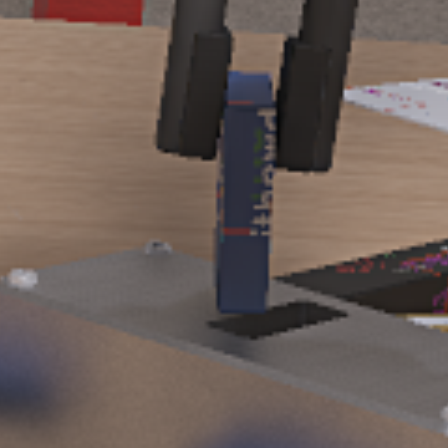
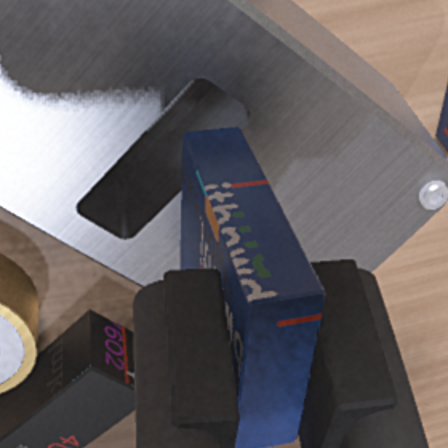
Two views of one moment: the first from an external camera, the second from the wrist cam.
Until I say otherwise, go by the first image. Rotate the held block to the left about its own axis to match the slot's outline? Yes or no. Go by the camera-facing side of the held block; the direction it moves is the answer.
Yes

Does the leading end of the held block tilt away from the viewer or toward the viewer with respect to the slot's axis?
Away

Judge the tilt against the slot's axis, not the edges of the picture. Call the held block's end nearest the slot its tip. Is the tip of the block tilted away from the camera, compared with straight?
Yes

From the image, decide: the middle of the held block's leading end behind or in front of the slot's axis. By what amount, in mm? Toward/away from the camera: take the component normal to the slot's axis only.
5.7 mm behind

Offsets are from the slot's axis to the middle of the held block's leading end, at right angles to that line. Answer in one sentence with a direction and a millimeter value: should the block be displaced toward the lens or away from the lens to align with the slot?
It should be displaced 5.7 mm toward the lens.

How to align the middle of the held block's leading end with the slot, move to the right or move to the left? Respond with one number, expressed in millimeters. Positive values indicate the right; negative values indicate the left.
7.4

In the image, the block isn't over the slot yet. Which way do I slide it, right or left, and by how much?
Right, 7.4 mm

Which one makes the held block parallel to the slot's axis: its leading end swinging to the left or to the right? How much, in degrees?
4° left

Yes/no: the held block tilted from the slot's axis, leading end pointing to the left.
No
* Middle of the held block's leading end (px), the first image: (239, 291)
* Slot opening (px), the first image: (278, 319)
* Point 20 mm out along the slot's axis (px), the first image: (292, 208)
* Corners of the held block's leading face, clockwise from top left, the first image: (213, 269), (261, 270), (267, 314), (217, 313)
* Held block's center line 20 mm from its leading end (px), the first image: (244, 180)
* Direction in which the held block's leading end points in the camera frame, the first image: [0.00, 0.90, 0.44]
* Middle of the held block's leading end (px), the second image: (208, 205)
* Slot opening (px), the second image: (161, 164)
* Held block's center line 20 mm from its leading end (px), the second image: (241, 291)
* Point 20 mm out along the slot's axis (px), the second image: (175, 251)
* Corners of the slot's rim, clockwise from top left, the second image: (198, 72), (256, 114), (127, 243), (70, 210)
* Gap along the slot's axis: 2.8 mm
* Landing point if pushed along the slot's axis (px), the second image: (206, 194)
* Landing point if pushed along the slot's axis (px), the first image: (238, 306)
